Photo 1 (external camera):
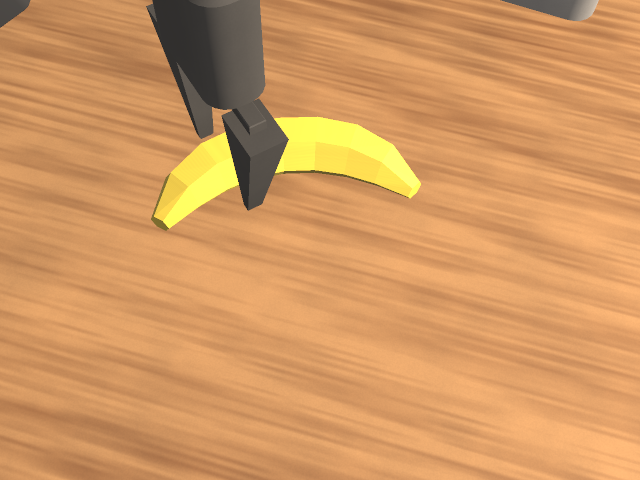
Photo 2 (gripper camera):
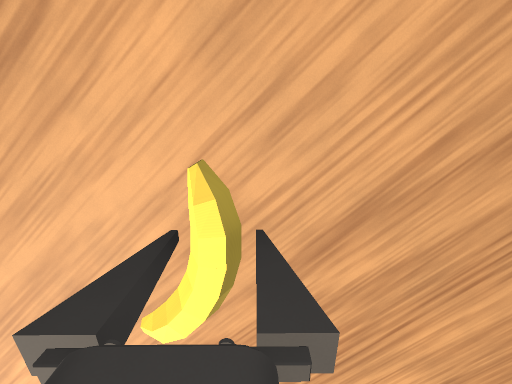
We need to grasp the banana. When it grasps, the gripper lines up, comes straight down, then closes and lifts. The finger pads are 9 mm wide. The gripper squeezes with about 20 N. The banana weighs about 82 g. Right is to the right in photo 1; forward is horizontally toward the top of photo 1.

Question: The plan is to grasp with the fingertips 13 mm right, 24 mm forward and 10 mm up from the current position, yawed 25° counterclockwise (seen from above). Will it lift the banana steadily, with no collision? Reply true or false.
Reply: false
